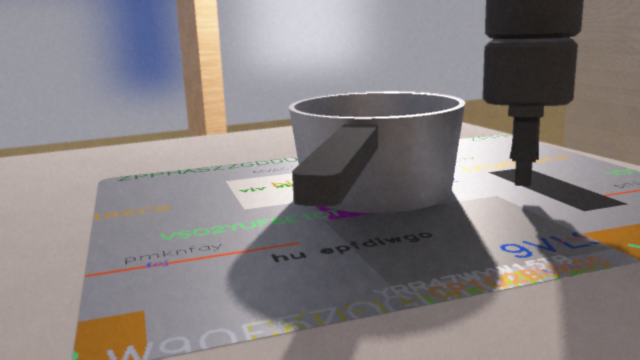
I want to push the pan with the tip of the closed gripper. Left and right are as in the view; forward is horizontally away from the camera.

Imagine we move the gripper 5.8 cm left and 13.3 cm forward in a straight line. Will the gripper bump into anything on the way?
Yes.
